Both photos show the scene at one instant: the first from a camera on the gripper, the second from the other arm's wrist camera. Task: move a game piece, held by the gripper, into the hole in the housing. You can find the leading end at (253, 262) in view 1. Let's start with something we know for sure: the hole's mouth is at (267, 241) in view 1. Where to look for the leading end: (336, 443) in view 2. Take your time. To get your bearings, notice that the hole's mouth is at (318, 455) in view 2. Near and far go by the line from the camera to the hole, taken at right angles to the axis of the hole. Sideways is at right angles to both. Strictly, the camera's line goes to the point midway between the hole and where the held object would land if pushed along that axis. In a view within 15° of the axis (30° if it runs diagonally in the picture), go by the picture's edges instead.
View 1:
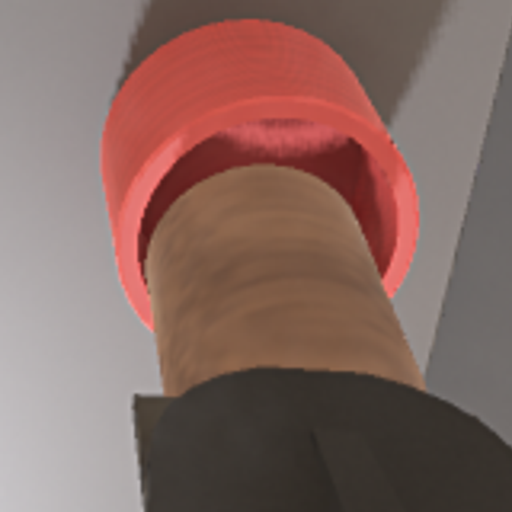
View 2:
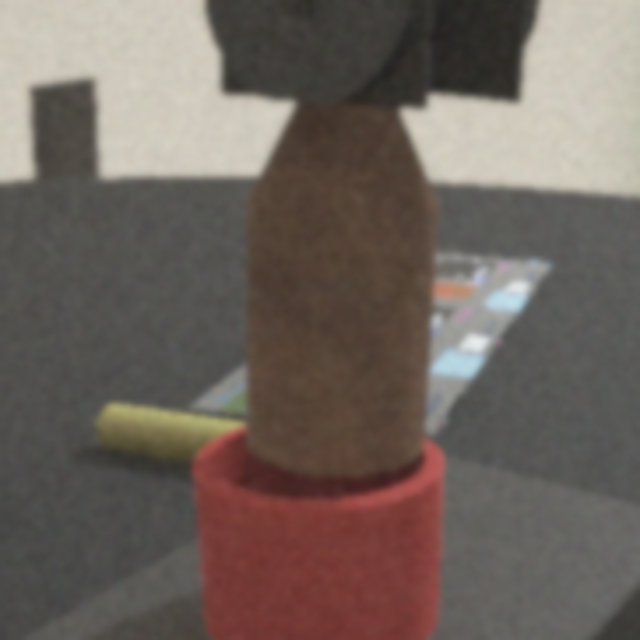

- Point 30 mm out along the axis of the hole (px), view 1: (332, 419)
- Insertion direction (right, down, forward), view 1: [-0.04, -0.55, 0.83]
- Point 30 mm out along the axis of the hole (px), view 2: (317, 192)
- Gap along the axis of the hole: 1 mm
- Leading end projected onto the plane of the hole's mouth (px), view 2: (336, 453)
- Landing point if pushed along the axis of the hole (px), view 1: (251, 256)
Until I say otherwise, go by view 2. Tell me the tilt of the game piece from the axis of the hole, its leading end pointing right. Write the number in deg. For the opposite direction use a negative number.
-1
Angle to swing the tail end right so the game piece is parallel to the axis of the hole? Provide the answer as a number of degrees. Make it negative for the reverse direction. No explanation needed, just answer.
-1
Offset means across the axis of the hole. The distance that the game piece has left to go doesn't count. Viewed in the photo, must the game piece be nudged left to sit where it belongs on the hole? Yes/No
Yes
